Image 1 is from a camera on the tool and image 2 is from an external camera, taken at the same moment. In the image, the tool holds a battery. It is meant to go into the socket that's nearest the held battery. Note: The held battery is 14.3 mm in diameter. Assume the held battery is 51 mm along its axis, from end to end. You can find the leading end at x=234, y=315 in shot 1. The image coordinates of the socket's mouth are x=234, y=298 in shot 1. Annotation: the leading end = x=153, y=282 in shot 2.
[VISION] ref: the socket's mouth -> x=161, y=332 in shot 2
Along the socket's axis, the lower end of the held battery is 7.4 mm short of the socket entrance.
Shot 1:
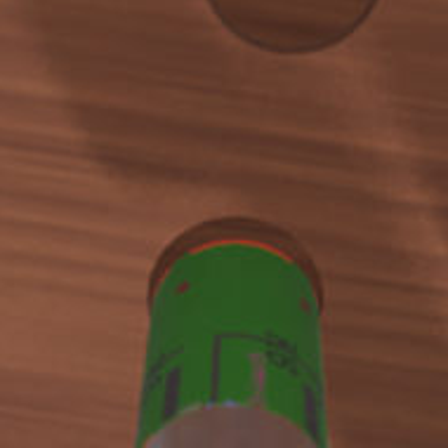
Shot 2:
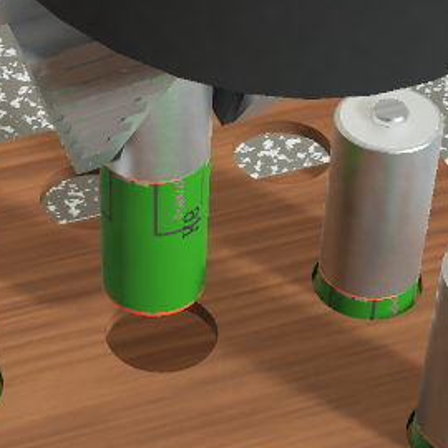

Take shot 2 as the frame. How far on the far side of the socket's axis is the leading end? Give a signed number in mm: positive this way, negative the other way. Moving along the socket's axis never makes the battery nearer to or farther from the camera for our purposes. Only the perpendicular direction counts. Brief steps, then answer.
Shot 2: leading end at x=153, y=282, socket at x=161, y=332
Shot 1: leading end at x=234, y=315, socket at x=234, y=298
Let g be the gap along the axis, d the offset away from shot 2's camera, and s the offset to the right in shot 2
s ≈ -1.2 mm
In shot 2 it looks 6.9 mm out along the axis: 0.71 g + 0.7 d = 6.9
In shot 1 it looks 1.3 mm out along the axis: 0.5 g - 0.77 d + 0.41 s = 1.3
Solving: g = 7.3 mm, d = 2.4 mm
Final answer: 2.4

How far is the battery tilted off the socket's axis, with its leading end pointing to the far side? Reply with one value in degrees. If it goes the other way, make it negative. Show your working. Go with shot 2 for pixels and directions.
If it were straight, the battery would be seen about 47° from end-on
It's seen about 47° from end-on
Its tail end leans 47 - 47 = 0°
Final answer: 0
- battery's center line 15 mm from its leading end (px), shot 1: x=232, y=421
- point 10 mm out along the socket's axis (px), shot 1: x=233, y=361
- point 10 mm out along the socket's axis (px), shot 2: x=162, y=280
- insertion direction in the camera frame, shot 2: [0.03, 0.69, 0.72]
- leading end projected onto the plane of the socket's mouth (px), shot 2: x=152, y=320
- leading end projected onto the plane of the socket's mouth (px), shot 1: x=235, y=271

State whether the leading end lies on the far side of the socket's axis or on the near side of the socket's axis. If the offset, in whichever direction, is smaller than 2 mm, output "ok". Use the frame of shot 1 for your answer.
near side
